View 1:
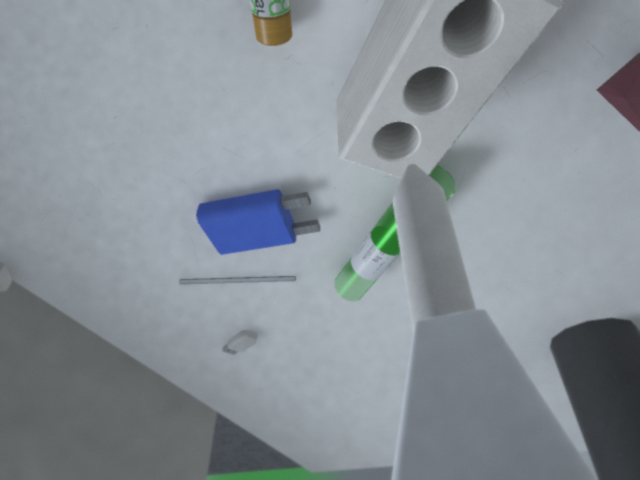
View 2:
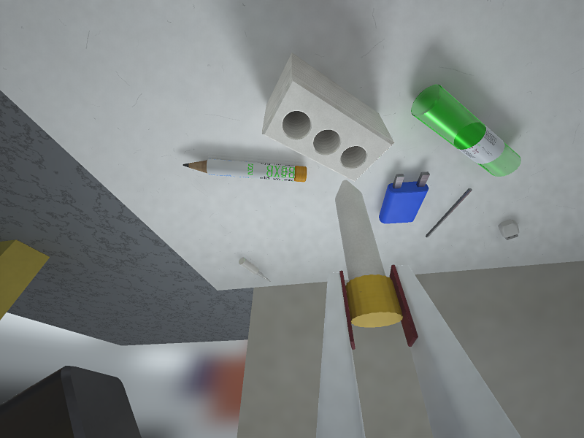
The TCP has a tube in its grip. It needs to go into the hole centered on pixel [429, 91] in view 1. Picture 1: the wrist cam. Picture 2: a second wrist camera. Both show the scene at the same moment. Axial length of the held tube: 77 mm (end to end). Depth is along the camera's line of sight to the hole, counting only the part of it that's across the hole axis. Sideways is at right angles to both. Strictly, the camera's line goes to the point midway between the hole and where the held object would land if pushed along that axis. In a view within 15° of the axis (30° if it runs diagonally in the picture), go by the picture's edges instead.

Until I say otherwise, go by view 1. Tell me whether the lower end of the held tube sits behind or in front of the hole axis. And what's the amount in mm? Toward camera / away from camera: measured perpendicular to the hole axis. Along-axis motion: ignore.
6.6 mm behind

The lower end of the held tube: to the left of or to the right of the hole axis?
left

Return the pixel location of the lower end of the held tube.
(412, 168)

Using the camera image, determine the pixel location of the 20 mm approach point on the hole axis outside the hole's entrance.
(440, 127)

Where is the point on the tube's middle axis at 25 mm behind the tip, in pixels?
(424, 228)

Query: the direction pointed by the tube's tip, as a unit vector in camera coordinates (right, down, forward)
[0.00, -0.76, 0.65]

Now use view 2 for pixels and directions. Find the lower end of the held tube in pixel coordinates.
(345, 182)

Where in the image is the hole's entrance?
(326, 142)

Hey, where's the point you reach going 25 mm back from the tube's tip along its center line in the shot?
(352, 214)

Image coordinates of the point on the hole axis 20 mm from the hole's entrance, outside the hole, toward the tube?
(330, 161)

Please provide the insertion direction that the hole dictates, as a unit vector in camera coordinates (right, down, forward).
[0.00, -0.76, 0.65]

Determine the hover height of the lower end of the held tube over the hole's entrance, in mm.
26.8

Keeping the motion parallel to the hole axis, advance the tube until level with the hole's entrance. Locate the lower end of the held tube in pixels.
(338, 155)

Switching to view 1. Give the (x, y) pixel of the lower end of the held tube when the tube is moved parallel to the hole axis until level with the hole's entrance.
(401, 118)
